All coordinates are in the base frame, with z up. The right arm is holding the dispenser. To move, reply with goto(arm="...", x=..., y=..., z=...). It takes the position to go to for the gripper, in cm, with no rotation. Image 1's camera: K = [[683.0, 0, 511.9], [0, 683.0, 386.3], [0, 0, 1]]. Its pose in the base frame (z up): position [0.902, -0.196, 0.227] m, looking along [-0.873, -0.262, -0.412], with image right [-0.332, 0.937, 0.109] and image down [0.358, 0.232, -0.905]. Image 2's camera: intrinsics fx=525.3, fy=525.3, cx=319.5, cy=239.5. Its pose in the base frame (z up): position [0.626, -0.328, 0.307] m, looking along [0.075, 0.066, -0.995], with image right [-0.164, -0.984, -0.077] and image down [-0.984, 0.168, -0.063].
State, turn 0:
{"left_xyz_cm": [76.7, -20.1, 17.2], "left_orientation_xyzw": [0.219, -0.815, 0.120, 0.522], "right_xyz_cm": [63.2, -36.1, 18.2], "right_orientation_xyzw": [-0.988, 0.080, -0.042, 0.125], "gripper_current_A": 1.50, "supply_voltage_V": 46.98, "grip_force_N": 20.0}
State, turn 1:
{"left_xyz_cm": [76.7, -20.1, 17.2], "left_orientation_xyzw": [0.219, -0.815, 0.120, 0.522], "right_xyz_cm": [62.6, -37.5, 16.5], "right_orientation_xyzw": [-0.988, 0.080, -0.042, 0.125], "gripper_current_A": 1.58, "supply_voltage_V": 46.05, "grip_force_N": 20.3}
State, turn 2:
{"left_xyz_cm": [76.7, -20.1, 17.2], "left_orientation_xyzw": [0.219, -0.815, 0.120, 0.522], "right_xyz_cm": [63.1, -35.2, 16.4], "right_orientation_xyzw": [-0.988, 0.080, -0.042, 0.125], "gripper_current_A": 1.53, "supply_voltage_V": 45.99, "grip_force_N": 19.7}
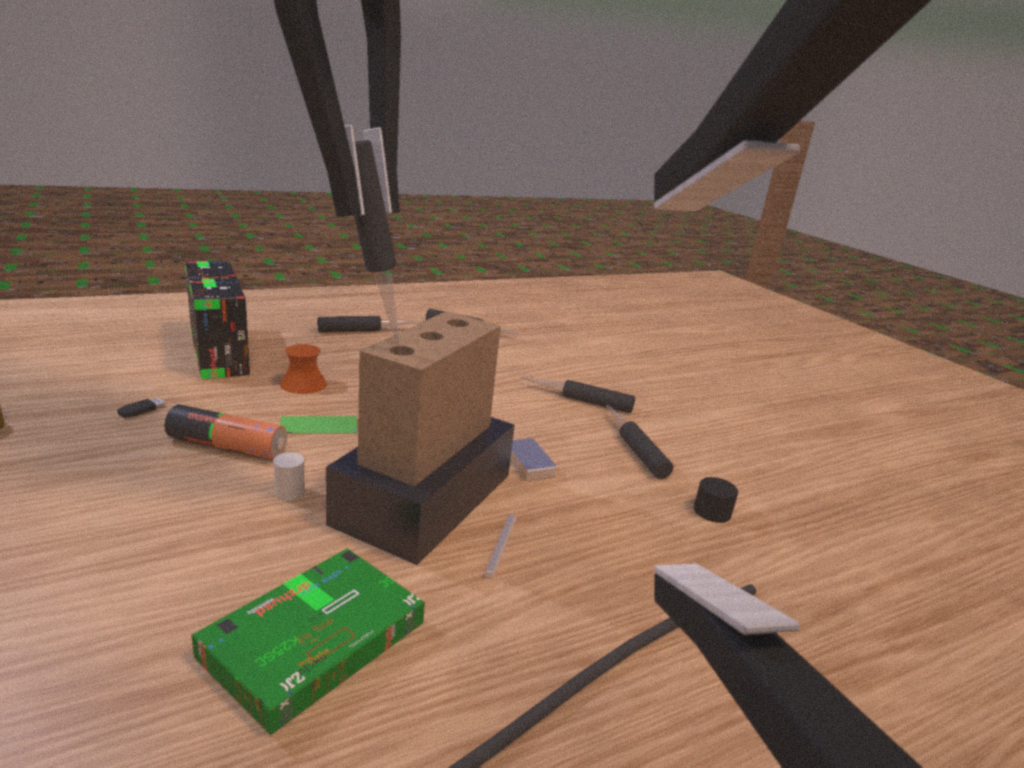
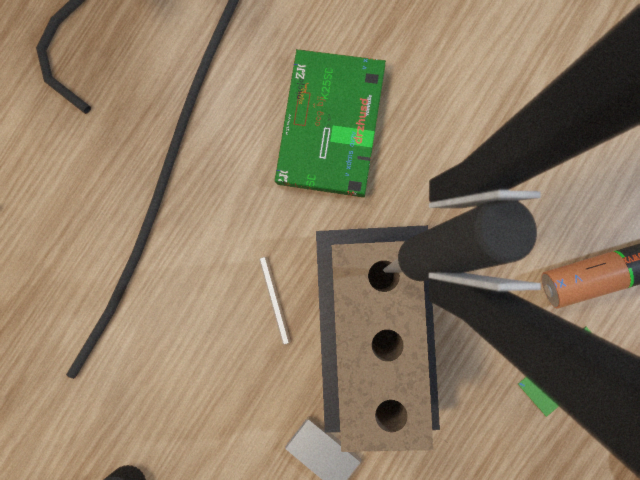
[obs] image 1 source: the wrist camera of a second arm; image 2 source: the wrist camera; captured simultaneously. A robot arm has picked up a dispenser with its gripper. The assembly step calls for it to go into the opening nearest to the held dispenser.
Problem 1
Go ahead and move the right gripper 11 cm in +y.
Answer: goto(arm="right", x=63.1, y=-24.2, z=16.4)
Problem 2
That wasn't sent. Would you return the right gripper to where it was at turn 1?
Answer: goto(arm="right", x=62.6, y=-37.5, z=16.5)
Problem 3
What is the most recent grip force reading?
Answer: 19.7 N
